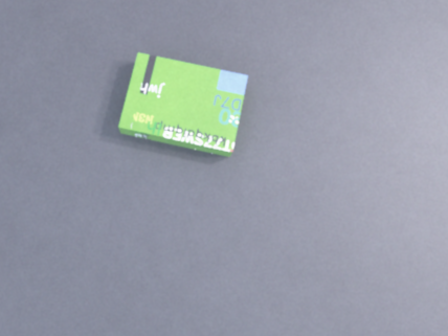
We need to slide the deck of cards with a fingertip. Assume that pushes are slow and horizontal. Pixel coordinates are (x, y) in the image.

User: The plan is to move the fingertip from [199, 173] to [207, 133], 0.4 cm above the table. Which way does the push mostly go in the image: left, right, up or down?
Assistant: up

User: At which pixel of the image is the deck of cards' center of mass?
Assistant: [183, 104]

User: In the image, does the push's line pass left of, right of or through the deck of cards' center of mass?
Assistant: Right of it

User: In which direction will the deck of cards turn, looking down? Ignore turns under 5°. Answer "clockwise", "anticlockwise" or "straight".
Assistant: anticlockwise
